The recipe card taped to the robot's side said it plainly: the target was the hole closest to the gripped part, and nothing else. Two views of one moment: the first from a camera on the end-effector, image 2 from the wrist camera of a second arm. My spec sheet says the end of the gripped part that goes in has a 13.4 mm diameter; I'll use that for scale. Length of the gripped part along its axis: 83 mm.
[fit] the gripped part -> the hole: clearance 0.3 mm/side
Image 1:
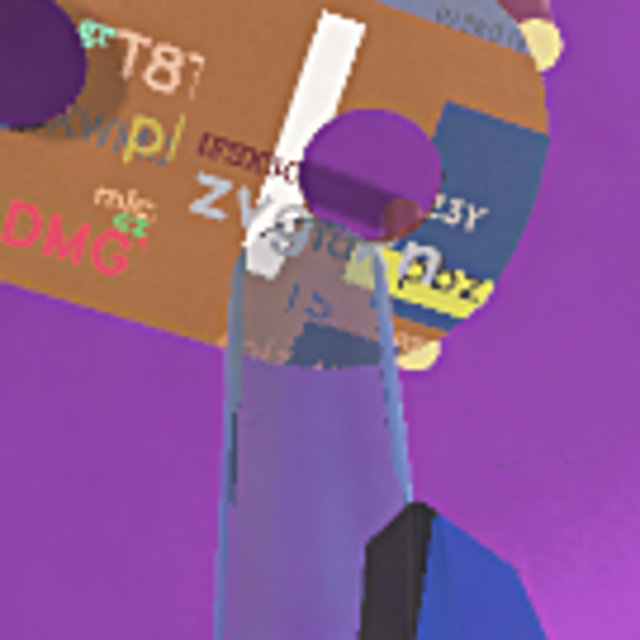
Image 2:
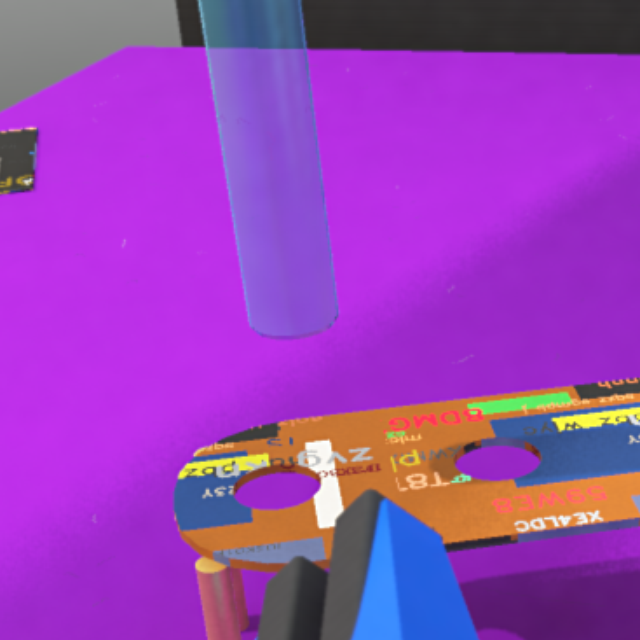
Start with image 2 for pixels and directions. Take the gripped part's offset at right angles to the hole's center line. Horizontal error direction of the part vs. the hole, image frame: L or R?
R
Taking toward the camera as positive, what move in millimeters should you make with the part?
2 mm
